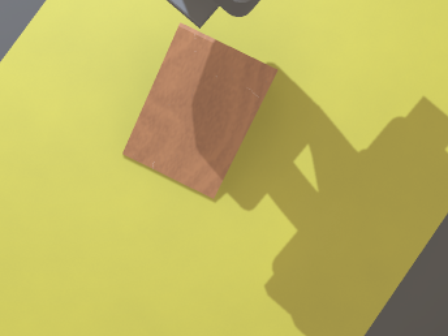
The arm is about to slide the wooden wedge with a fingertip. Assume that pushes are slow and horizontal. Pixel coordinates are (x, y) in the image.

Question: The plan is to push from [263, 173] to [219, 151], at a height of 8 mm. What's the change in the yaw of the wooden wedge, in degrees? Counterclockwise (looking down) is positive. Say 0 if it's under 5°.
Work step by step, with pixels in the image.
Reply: In the image, it goes mostly left.
The center of mass is at [206, 97].
The push's line passes below the center of mass.
Pushing left, below the center of mass, turns it clockwise.
Answer: -13
